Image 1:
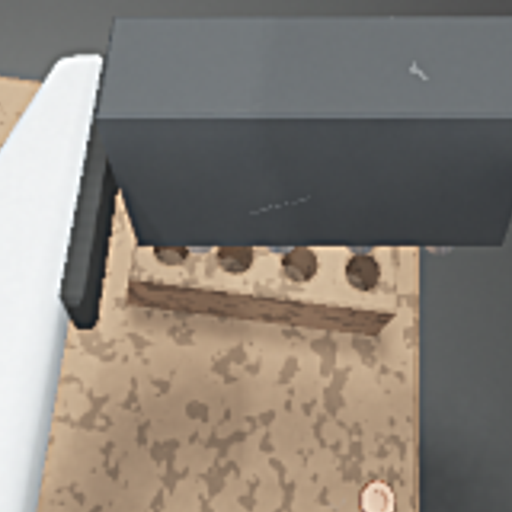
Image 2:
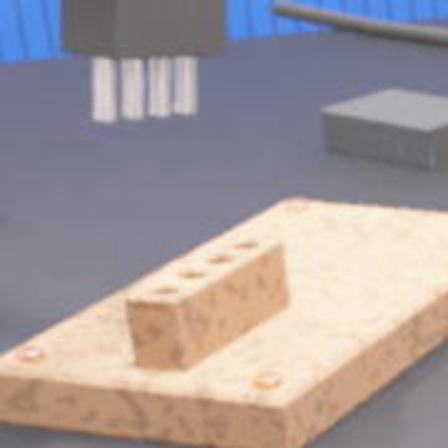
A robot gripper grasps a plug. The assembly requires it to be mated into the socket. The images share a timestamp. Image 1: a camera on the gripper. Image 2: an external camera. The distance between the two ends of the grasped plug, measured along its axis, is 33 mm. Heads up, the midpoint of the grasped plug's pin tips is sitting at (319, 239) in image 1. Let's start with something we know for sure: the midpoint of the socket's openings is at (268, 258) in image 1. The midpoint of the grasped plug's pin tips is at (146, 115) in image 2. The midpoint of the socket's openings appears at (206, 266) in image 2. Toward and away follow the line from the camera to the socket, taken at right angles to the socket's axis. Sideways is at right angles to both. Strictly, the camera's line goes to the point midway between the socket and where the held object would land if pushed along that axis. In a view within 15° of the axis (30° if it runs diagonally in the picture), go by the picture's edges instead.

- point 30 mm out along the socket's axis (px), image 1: (313, 163)
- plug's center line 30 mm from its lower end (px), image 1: (319, 80)
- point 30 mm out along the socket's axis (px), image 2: (178, 73)
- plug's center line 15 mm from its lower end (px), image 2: (147, 12)
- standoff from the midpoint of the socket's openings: 0.0238 m
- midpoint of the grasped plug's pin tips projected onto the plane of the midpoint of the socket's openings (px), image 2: (169, 267)
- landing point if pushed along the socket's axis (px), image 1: (282, 304)

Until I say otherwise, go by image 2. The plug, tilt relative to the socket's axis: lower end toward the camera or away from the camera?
toward

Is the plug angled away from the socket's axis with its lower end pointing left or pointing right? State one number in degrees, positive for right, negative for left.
-9

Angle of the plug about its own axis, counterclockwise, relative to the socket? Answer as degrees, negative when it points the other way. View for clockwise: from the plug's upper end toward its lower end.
+4

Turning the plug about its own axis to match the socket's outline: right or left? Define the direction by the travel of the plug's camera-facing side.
left
